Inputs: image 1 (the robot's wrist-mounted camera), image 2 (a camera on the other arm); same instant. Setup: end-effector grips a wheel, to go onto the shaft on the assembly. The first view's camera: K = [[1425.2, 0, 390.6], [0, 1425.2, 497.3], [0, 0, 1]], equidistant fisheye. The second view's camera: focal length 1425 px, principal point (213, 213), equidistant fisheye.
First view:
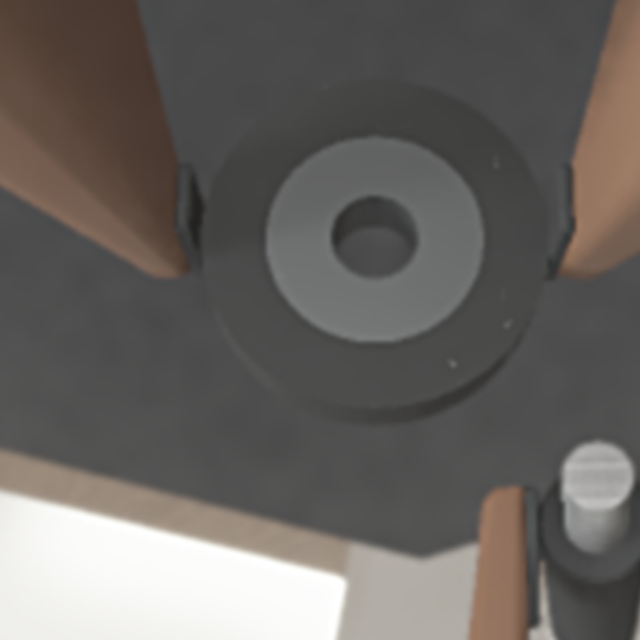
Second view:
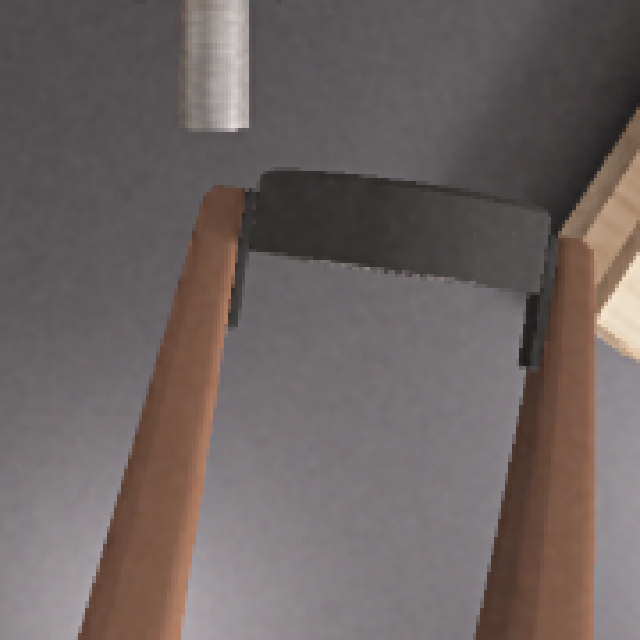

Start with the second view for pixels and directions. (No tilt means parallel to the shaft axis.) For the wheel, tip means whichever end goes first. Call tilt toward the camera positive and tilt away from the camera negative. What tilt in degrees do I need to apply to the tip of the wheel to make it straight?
+9°

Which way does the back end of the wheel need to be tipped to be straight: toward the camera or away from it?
The back end needs to be tipped away from the camera.

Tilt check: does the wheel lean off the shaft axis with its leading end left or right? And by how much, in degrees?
8 deg right

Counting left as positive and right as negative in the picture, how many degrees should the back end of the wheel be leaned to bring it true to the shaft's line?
-8°

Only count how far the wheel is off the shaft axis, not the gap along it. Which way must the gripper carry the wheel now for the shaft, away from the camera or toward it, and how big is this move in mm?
Toward the camera, 24.9 mm.

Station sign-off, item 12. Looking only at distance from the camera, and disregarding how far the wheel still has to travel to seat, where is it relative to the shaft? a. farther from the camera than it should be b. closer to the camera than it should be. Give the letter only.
a
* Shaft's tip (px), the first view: (597, 476)
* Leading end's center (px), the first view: (374, 266)
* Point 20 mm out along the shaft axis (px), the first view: (598, 418)
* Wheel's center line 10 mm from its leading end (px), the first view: (374, 238)
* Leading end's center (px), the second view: (405, 192)
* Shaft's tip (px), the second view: (213, 127)
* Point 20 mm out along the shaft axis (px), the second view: (213, 306)
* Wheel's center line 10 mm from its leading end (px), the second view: (394, 269)
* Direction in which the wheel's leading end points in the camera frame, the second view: [0.15, -0.99, 0.04]
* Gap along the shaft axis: 9.1 mm
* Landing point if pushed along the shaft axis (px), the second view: (406, 120)
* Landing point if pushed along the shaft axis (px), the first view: (385, 298)
